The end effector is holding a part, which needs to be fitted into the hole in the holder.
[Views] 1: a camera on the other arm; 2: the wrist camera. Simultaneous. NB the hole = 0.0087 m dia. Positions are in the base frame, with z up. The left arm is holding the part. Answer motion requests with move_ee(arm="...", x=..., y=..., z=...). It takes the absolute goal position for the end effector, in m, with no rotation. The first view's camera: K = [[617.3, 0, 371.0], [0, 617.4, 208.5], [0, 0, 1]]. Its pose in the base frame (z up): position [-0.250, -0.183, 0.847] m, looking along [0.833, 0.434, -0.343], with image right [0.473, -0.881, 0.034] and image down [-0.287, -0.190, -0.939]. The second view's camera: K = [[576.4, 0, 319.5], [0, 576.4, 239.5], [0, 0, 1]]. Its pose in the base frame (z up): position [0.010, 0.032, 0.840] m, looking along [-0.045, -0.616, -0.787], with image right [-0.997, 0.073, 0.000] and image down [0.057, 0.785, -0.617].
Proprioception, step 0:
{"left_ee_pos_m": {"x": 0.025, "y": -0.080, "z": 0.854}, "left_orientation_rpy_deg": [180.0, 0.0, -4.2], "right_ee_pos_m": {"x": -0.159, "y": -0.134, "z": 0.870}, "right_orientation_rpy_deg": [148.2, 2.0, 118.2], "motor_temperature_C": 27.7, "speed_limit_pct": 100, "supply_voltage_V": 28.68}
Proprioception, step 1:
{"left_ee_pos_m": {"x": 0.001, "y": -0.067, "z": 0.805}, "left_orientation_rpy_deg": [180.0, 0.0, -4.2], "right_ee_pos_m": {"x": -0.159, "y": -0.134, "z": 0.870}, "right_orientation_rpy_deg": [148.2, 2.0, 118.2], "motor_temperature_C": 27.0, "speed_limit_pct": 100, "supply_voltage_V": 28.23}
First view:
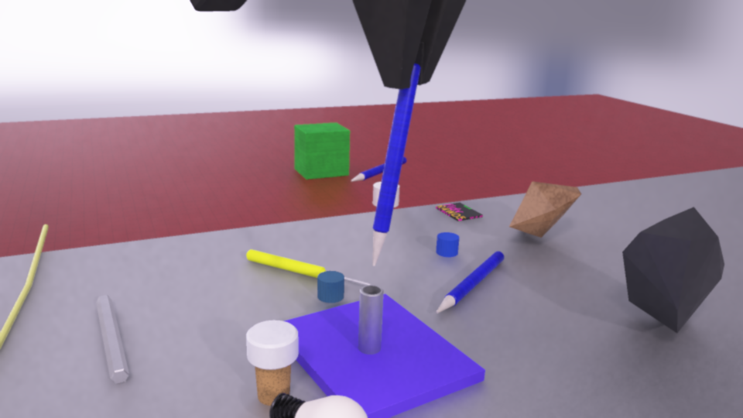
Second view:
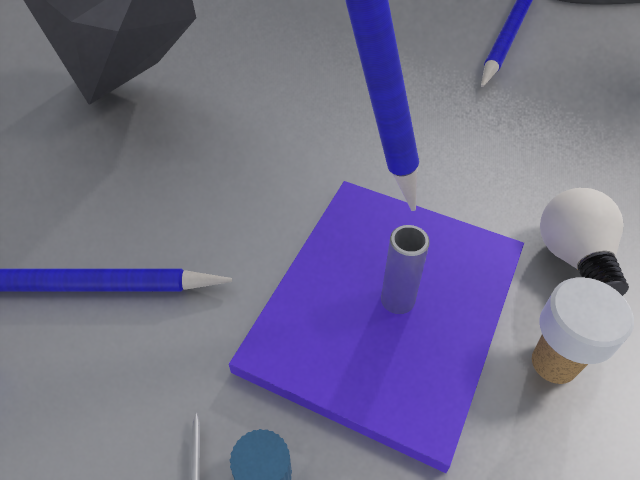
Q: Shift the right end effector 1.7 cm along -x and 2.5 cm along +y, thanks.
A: move_ee(arm="right", x=-0.176, y=-0.109, z=0.870)
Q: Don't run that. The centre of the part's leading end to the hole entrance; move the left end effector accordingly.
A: move_ee(arm="left", x=0.000, y=-0.067, z=0.793)
